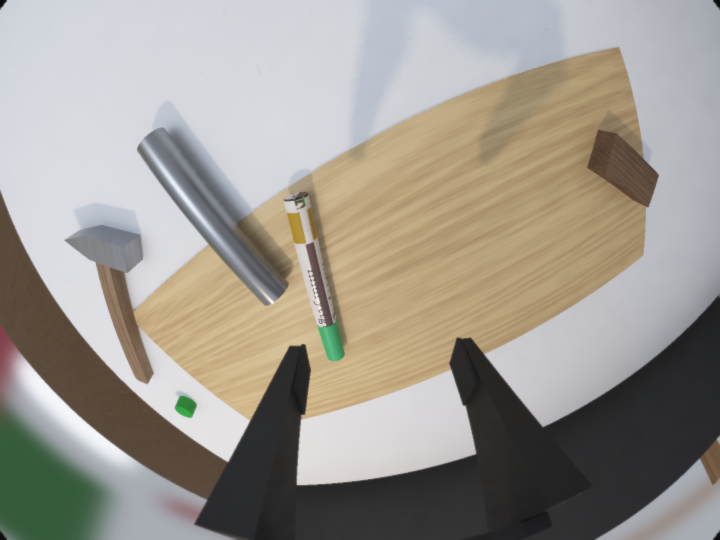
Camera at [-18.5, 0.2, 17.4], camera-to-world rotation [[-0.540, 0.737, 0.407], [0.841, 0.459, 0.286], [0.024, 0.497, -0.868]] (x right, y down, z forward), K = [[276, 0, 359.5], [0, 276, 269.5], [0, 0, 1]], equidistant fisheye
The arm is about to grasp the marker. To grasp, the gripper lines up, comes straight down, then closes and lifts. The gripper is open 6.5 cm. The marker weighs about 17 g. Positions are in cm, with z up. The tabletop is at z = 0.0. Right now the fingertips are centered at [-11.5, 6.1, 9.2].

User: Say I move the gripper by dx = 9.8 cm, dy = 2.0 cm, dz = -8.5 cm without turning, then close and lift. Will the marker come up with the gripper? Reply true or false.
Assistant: true

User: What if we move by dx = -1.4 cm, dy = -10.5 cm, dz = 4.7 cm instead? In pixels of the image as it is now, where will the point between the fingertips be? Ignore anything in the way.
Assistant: [71, 280]

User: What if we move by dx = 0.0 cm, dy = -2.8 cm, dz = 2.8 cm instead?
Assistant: [318, 388]
